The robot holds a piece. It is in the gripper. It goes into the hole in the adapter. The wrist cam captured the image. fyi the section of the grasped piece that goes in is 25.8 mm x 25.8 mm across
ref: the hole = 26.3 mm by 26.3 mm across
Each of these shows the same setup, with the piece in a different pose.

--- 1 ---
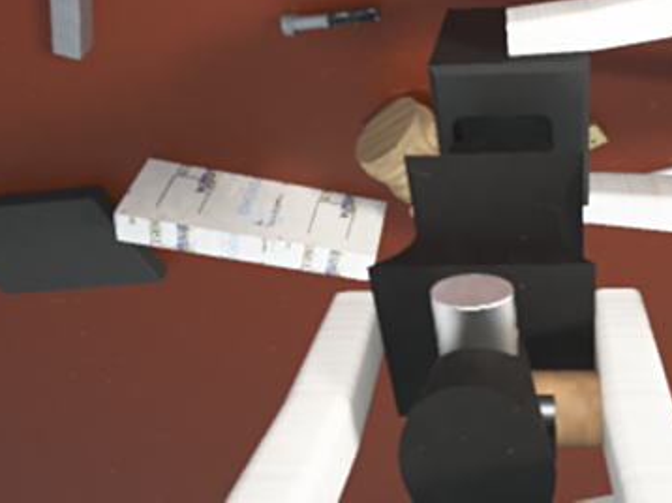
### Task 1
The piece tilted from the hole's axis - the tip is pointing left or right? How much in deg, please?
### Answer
0°
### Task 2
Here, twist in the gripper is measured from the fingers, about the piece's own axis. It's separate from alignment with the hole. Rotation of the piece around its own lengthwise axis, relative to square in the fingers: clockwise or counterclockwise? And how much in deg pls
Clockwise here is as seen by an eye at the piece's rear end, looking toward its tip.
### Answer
0°
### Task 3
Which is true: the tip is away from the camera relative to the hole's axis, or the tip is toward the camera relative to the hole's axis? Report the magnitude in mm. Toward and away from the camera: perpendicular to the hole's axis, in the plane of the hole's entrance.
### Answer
0.0 mm
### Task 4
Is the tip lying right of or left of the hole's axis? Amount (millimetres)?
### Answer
0.0 mm

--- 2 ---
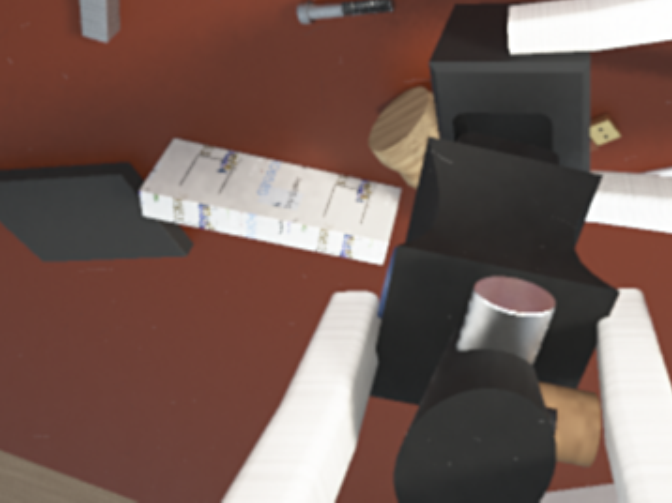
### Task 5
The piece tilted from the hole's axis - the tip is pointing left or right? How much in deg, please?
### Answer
left, 3°
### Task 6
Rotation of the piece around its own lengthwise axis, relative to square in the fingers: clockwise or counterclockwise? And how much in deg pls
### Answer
clockwise, 17°
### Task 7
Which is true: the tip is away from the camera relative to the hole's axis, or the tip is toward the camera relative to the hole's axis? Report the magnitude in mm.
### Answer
away, 0.1 mm
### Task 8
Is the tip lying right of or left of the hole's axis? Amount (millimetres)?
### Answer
0.0 mm

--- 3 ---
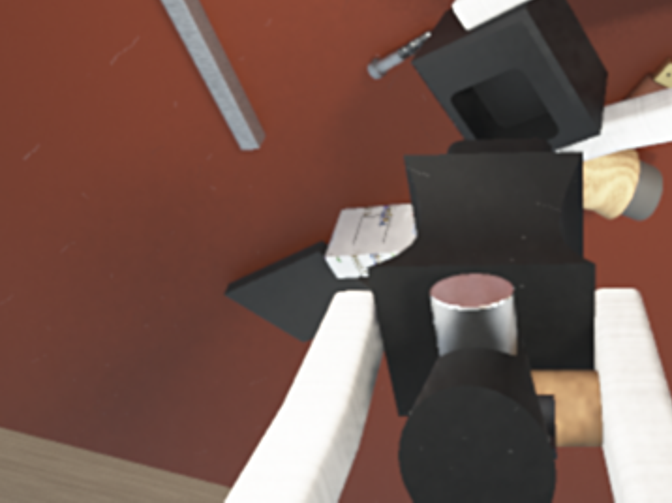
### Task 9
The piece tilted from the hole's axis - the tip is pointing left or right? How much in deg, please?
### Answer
left, 8°
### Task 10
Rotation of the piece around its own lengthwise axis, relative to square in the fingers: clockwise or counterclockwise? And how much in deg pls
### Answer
0°
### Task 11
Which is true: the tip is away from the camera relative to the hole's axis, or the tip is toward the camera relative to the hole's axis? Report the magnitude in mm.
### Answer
toward, 4.3 mm
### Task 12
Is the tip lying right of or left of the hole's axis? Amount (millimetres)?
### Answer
right, 5.1 mm

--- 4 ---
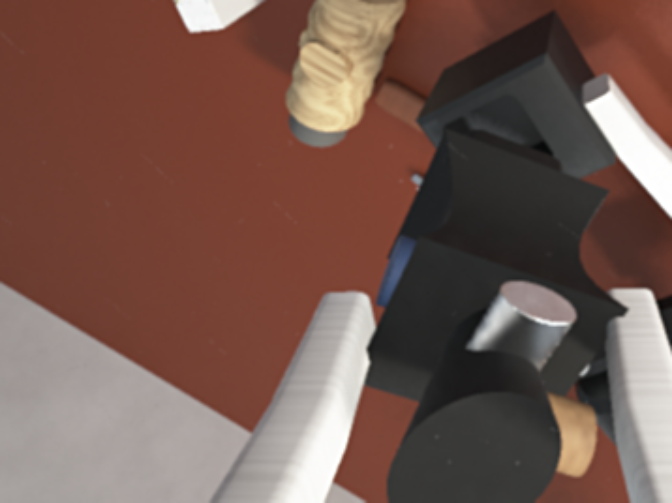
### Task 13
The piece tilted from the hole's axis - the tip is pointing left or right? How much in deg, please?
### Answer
left, 6°
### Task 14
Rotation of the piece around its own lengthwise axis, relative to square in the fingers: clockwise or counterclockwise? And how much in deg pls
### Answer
clockwise, 26°
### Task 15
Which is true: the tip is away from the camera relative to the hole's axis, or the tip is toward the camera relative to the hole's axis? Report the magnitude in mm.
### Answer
toward, 7.0 mm
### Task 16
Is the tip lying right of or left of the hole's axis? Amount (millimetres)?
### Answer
right, 2.6 mm
